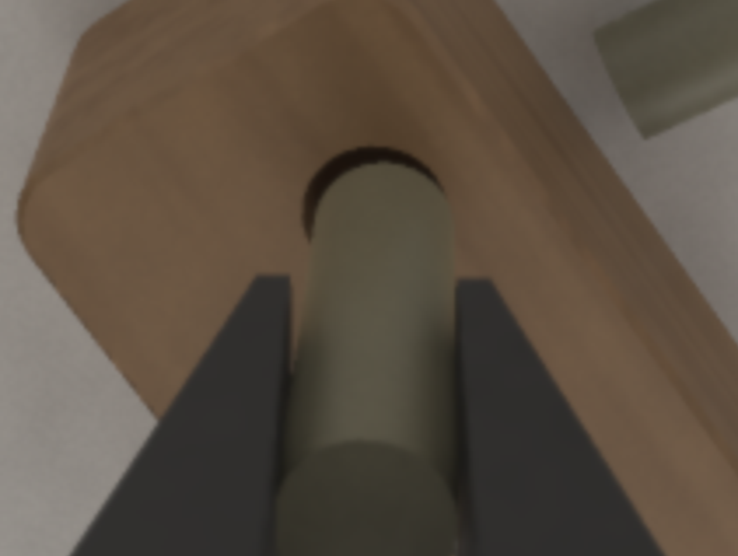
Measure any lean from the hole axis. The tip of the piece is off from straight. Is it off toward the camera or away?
away
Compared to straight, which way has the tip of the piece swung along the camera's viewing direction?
Away from the camera
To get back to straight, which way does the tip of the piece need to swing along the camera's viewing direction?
Toward the camera
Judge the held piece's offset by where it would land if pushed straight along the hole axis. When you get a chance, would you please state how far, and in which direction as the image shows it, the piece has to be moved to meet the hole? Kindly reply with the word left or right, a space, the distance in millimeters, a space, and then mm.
left 0.8 mm
